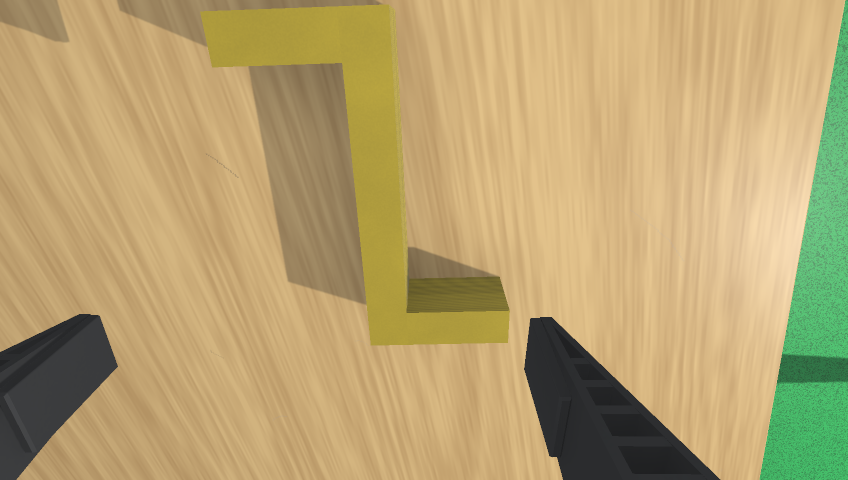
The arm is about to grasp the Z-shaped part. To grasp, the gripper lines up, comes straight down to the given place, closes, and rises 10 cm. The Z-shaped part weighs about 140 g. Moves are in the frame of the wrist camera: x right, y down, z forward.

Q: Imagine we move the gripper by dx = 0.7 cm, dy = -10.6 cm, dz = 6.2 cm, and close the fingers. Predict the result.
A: A finger hits the Z-shaped part on the way in.
